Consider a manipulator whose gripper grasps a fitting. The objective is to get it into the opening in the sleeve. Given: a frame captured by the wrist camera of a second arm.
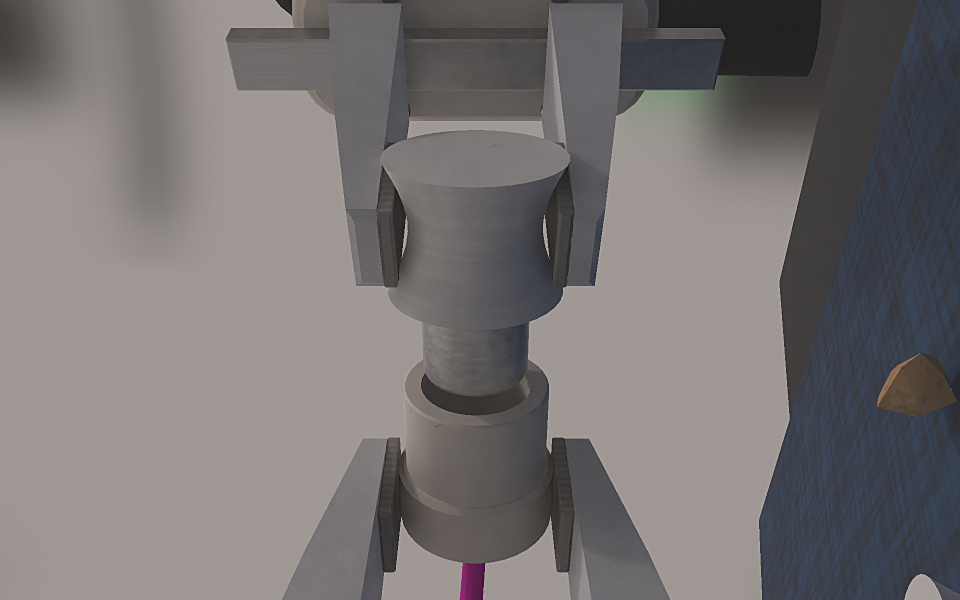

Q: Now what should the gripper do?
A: It's lined up and straight, so slide it straight in.

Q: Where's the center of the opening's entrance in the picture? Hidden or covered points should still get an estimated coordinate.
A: (476, 383)

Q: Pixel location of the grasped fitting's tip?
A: (475, 368)

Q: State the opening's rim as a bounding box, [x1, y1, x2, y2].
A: [421, 354, 531, 415]

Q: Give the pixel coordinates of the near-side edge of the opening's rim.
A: (476, 415)

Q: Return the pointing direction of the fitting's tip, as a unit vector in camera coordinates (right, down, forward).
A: [0.00, 0.89, 0.46]

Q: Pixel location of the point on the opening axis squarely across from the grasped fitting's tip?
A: (476, 368)

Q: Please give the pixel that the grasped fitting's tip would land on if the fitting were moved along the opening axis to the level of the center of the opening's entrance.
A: (475, 382)
